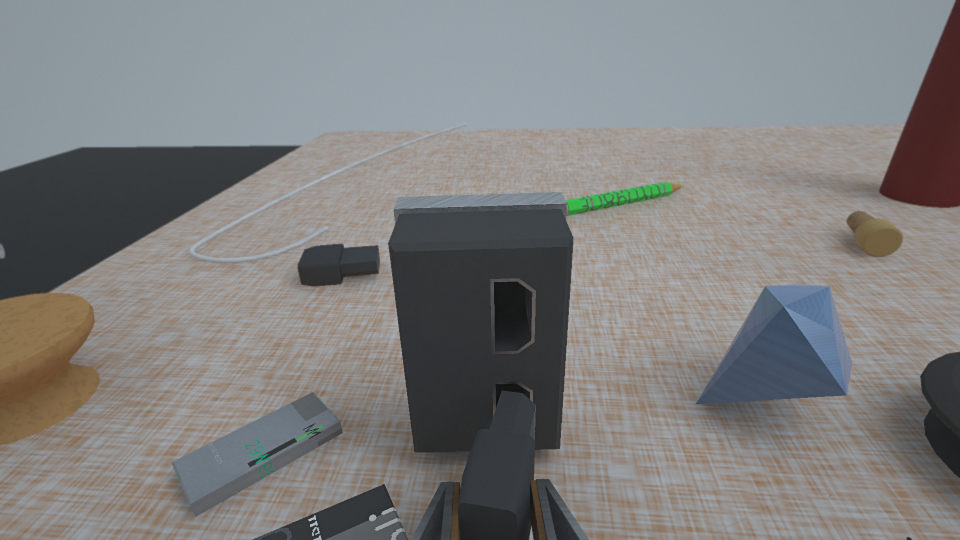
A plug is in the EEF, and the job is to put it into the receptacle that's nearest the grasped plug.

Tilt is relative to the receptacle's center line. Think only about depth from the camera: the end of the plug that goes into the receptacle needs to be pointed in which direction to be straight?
Toward the camera
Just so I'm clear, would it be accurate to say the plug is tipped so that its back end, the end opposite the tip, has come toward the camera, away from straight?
Yes
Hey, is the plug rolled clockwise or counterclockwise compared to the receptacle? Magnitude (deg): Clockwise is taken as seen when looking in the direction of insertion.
0°
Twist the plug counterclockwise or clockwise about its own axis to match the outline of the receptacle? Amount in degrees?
0°
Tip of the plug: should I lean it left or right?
Left.
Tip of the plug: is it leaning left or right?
Right.
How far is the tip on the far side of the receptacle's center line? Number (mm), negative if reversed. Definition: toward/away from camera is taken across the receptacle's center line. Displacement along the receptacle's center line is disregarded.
-1.5
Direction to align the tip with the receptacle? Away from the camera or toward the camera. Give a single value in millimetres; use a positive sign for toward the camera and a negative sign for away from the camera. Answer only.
-1.5
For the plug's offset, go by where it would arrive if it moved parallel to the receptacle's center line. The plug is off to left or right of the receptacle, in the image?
Right
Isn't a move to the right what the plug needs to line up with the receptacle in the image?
No
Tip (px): (518, 424)
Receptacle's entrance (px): (512, 412)
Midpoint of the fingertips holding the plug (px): (495, 499)
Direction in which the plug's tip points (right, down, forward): [0.23, -0.36, 0.90]
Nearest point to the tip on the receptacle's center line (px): (514, 428)
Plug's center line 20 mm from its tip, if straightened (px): (525, 490)
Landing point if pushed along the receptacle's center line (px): (516, 407)
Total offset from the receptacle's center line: 1.9 mm
